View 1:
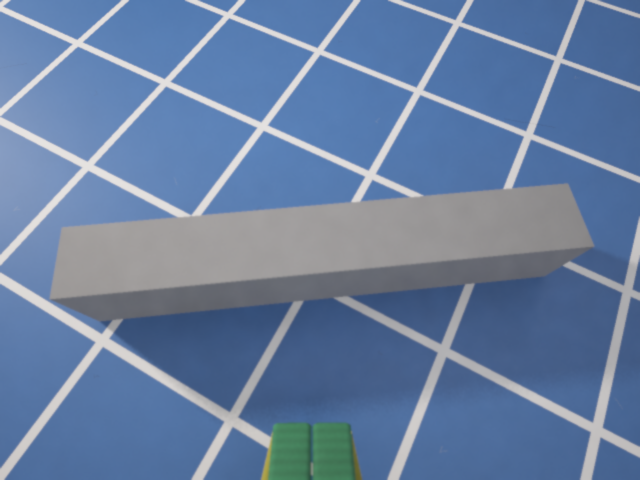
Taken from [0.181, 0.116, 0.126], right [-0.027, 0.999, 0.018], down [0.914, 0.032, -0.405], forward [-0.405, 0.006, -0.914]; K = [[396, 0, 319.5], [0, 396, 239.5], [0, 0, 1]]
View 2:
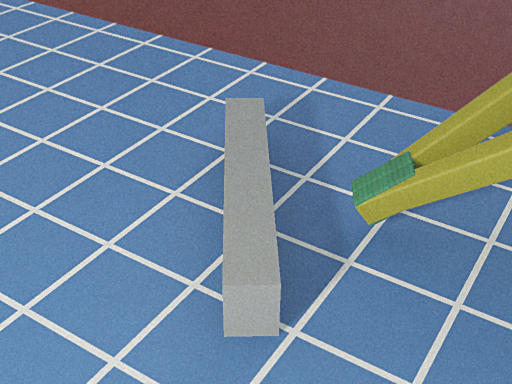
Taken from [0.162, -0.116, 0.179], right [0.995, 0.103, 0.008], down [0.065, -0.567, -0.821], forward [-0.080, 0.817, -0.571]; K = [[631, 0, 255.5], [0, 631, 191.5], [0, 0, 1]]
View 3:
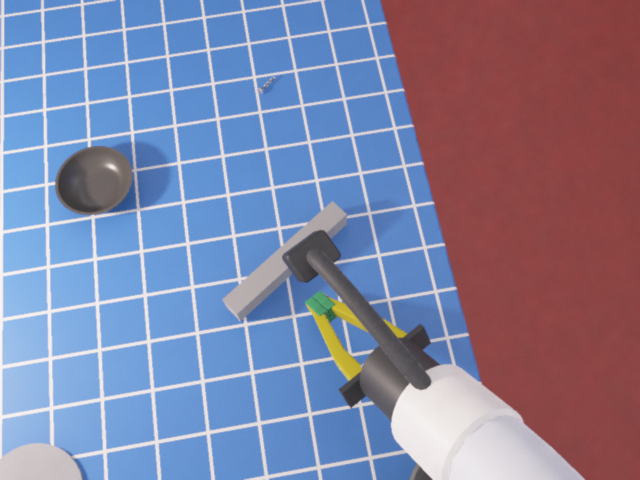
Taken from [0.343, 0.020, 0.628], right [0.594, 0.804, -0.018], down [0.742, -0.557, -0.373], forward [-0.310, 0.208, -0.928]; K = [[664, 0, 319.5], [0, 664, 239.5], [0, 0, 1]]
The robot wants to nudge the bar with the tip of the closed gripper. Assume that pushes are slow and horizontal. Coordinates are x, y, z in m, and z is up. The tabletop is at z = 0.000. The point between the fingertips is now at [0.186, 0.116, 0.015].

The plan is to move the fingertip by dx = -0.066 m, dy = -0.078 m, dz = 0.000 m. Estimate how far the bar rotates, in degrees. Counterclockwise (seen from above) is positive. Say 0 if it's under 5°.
-22

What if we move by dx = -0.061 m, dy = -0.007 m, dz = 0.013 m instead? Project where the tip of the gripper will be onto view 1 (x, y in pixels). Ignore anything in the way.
[296, 202]

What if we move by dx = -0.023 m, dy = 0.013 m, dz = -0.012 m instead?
[357, 356]

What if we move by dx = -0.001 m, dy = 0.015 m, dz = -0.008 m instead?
[367, 438]

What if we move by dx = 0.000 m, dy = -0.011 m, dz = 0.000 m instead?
[266, 439]
